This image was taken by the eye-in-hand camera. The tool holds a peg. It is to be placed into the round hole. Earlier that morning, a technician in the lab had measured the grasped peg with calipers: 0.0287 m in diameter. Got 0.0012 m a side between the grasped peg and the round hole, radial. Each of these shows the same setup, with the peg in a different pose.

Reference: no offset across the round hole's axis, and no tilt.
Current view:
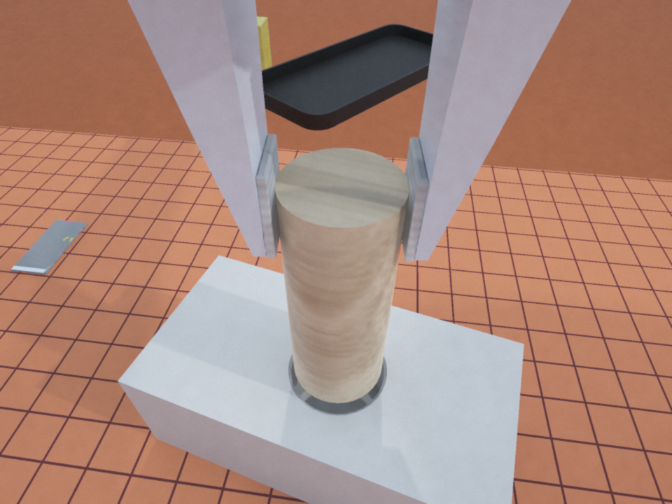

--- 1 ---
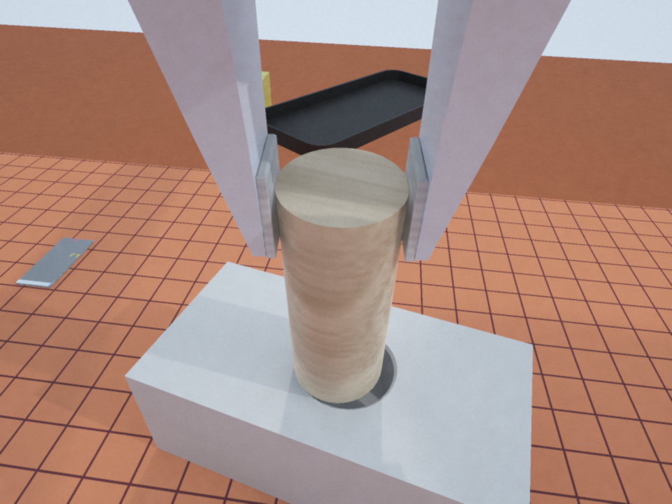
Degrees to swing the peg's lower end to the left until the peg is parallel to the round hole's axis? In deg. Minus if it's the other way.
0

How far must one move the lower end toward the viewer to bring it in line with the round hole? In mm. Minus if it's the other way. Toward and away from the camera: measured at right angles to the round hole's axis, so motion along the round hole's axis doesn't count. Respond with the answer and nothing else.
-0.4

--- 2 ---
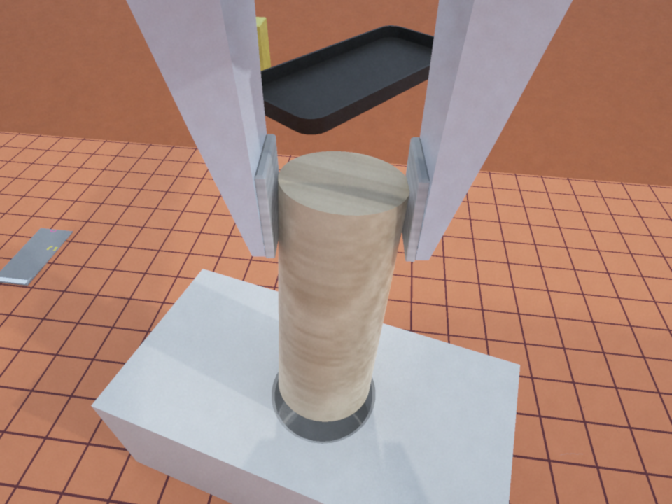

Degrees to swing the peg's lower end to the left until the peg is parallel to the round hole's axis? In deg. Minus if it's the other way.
-4

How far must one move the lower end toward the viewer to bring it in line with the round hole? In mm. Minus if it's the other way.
+2.1

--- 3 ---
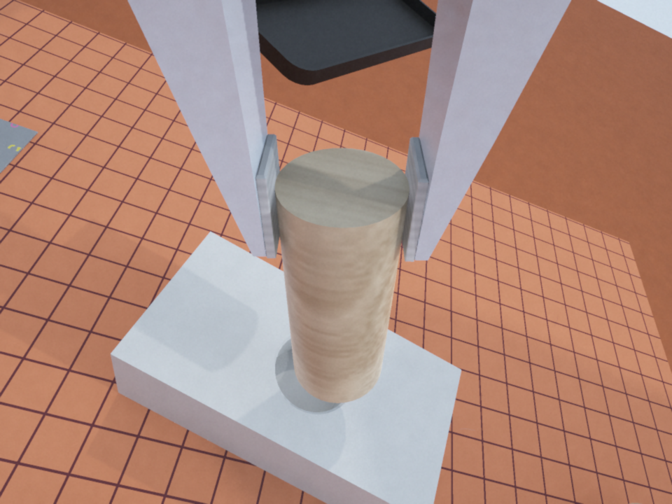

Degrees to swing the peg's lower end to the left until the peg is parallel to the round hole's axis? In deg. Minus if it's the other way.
+18

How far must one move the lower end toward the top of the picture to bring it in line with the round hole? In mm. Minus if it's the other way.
+6.0

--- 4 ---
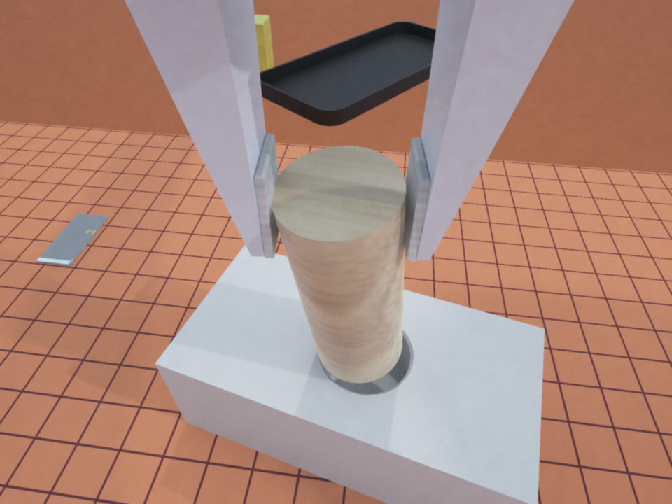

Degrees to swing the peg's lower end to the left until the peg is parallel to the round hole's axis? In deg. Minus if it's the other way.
+6

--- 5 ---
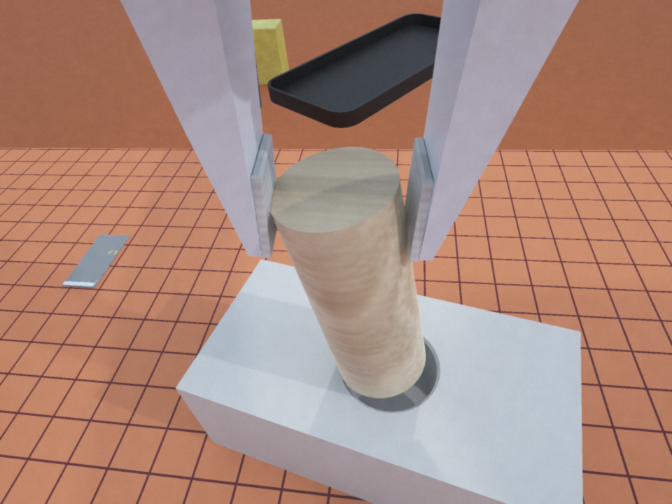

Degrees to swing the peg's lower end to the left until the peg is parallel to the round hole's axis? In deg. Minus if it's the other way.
+8

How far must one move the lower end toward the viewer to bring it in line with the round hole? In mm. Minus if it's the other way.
+0.8

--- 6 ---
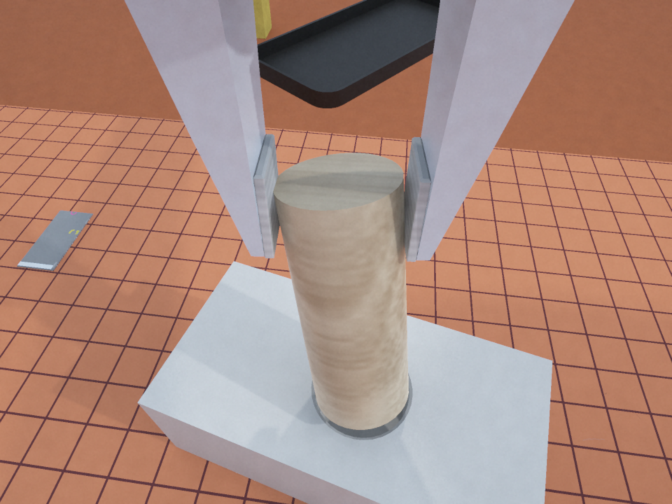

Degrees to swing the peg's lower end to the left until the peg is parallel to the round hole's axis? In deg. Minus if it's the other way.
+9

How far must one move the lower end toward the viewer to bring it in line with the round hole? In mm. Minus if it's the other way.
-3.0

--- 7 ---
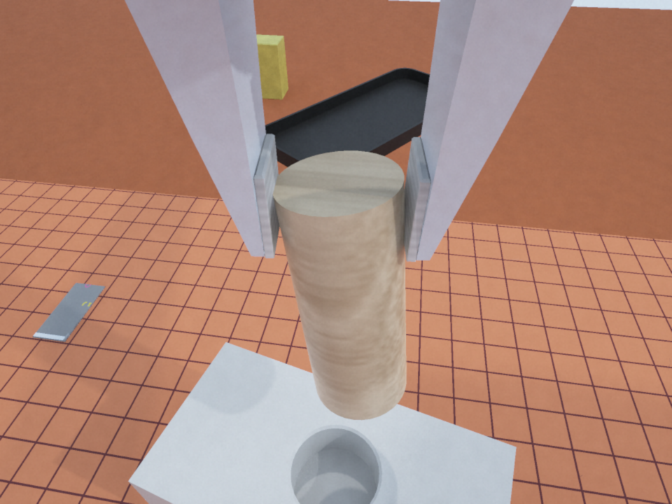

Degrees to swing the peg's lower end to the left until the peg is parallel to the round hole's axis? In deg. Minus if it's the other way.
+6

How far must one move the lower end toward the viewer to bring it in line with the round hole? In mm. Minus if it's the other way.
+14.7
